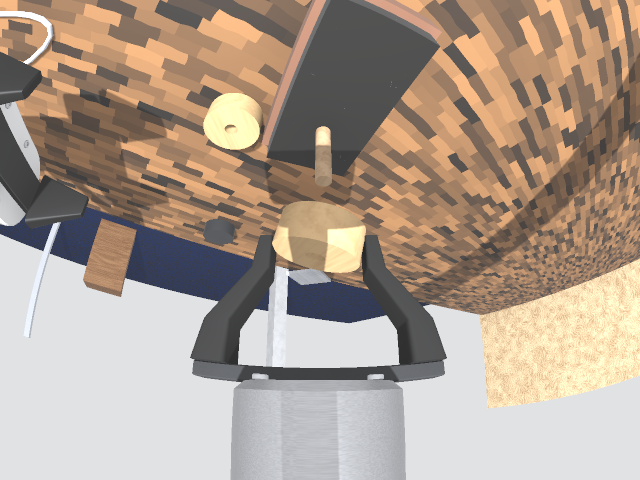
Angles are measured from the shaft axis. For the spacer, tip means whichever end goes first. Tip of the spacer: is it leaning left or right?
Right.
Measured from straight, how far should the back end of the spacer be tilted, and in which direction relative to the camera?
4°, toward the camera
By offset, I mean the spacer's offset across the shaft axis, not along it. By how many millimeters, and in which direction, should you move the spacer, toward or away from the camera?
2.2 mm toward the camera
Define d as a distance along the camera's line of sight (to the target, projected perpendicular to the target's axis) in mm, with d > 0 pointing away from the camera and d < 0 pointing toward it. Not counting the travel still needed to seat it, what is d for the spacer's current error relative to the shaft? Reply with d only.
2.2
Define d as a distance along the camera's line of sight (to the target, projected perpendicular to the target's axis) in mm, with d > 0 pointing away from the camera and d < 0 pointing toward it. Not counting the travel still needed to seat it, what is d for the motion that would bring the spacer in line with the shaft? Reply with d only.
-2.2
